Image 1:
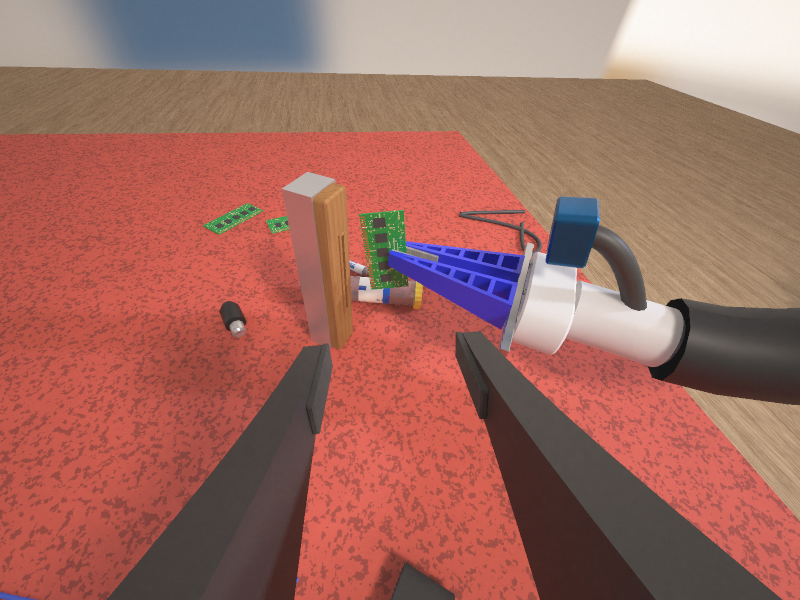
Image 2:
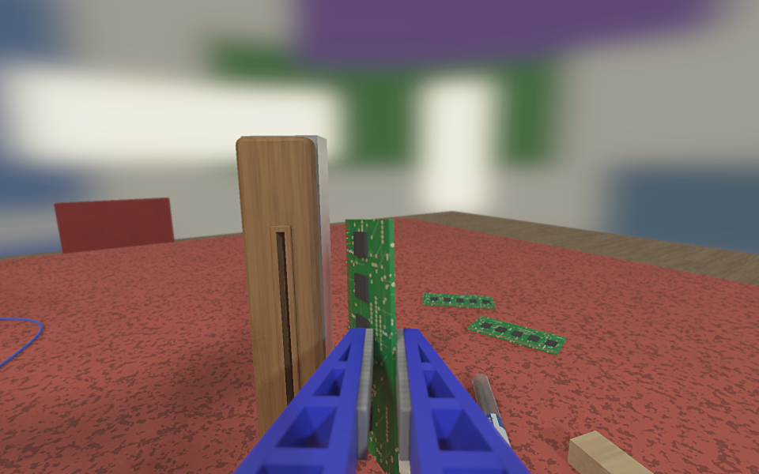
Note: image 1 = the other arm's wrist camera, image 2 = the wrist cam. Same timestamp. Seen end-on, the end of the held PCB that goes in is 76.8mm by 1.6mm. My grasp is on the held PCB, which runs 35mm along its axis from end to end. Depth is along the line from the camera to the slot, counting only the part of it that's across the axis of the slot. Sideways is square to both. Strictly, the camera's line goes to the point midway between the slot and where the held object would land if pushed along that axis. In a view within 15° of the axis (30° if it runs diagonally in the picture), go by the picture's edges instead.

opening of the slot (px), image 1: (345, 276)
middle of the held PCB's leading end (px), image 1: (365, 255)
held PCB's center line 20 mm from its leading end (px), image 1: (389, 253)
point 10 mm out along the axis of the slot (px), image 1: (356, 279)
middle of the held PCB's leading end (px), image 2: (350, 324)
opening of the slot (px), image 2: (286, 331)
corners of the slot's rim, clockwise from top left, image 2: (276, 232), (284, 232), (295, 420), (288, 420)
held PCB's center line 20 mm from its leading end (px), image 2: (372, 340)
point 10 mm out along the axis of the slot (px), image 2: (278, 344)
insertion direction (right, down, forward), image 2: [0.02, -0.20, 0.98]
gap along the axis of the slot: 0.006 m
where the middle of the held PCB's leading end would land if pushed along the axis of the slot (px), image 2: (351, 317)
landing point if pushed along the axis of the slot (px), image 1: (359, 253)
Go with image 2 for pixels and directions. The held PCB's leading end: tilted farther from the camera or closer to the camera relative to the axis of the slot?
farther
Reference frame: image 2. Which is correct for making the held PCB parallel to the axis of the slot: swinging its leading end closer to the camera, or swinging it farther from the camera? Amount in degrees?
19° closer
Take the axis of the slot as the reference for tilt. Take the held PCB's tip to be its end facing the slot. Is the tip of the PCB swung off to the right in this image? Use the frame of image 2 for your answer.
No.
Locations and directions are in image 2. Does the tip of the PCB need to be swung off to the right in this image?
Yes.
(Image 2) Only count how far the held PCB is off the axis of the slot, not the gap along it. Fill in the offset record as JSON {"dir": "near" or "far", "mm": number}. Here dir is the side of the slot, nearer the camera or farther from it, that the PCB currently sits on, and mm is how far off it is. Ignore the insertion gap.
{"dir": "near", "mm": 15}
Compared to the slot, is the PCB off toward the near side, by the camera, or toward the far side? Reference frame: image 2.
Toward the near side, 15 mm.
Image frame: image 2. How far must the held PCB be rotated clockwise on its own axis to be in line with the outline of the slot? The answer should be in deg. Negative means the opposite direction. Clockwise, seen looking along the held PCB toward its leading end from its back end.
-1
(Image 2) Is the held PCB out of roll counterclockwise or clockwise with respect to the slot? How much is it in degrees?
1° clockwise
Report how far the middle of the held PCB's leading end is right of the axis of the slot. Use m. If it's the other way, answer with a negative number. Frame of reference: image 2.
0.021
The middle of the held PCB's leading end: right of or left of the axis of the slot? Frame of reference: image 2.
right
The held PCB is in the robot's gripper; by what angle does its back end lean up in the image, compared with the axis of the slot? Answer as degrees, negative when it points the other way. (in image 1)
24
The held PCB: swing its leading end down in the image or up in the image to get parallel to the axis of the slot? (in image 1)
up
